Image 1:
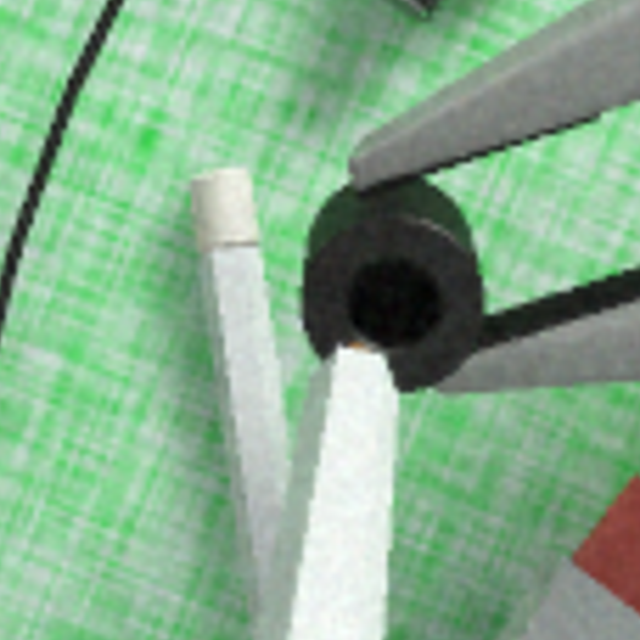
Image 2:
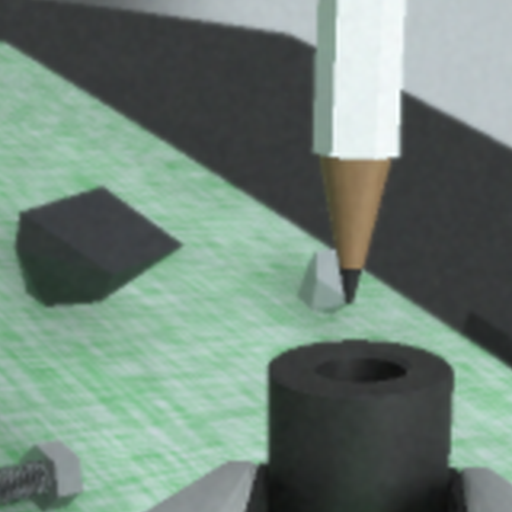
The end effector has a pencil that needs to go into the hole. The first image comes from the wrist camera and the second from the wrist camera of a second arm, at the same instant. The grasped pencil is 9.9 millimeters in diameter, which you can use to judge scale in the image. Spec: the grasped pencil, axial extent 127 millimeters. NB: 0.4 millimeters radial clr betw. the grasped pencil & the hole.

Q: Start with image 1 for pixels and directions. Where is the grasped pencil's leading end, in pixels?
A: (358, 346)
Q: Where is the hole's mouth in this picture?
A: (393, 306)
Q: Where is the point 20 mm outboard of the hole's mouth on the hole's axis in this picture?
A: (396, 351)
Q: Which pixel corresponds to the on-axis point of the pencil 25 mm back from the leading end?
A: (350, 406)
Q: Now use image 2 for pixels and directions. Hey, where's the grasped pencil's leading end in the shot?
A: (349, 302)
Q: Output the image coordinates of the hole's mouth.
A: (360, 365)
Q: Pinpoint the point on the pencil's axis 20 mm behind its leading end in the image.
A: (355, 136)
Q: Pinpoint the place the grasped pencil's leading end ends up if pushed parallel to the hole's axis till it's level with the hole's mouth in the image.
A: (348, 352)
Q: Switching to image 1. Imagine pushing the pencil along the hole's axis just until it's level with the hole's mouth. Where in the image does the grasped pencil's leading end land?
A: (358, 332)
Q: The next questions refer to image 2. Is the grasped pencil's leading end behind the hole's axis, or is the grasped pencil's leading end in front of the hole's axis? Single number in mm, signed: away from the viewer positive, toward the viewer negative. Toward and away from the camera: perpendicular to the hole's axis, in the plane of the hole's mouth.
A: 4.9
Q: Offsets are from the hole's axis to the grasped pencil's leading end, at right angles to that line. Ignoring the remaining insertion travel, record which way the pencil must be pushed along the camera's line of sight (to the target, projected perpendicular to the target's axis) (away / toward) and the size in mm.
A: Toward, 4.9 mm
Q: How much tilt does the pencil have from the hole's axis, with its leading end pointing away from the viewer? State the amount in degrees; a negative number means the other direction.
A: -2
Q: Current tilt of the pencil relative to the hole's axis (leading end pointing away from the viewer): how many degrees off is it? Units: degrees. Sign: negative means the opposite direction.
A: -2
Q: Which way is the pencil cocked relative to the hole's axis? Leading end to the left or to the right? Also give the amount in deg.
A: 1 deg left
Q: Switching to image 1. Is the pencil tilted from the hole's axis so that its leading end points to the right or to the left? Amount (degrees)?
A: 2 deg right
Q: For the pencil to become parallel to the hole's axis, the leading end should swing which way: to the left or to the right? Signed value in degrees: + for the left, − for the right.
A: 2
